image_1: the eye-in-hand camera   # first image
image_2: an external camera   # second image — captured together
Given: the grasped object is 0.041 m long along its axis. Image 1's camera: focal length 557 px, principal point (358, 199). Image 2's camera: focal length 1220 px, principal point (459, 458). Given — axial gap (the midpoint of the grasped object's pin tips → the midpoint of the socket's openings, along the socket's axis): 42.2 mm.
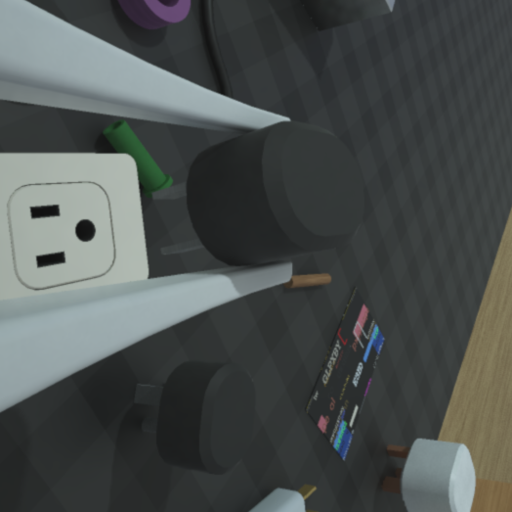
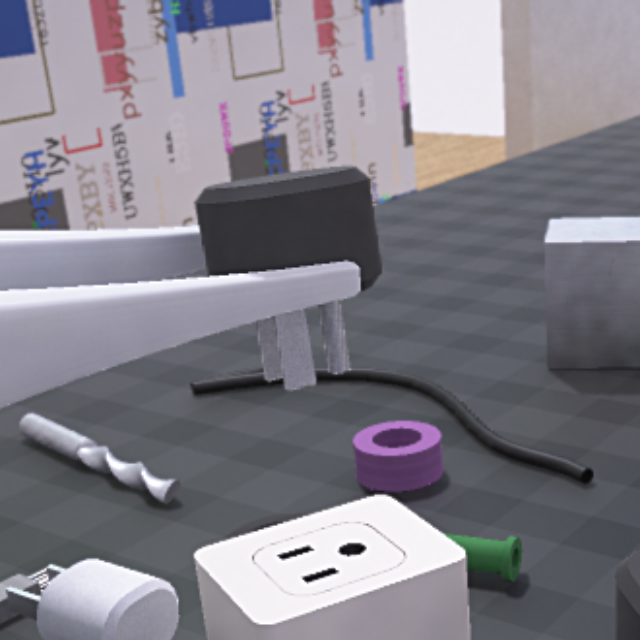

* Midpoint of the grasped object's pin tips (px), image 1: (183, 222)
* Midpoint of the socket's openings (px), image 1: (66, 233)
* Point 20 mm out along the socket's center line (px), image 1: (116, 228)
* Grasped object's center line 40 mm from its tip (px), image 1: (322, 184)
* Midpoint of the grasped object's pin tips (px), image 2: (313, 377)
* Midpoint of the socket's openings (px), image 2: (328, 556)
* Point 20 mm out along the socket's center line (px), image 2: (319, 475)
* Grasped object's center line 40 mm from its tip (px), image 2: (281, 183)
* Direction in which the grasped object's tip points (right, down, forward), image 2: [0.12, 0.95, 0.30]
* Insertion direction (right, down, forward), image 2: [0.05, 0.91, 0.40]
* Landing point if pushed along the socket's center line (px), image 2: (332, 555)
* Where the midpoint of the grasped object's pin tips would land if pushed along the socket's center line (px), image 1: (69, 232)
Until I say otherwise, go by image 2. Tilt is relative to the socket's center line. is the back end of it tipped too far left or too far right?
left
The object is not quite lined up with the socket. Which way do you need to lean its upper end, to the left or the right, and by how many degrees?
To the right, 3°
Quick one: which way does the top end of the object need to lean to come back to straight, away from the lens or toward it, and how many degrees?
Toward the lens, 7°
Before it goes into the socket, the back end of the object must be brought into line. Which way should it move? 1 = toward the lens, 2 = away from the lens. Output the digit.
1
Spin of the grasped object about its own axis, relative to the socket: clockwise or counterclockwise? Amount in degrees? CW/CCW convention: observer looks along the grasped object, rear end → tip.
Clockwise, 4 deg
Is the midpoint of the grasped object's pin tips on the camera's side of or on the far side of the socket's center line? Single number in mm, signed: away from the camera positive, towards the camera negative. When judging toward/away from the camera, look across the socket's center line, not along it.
+0.4
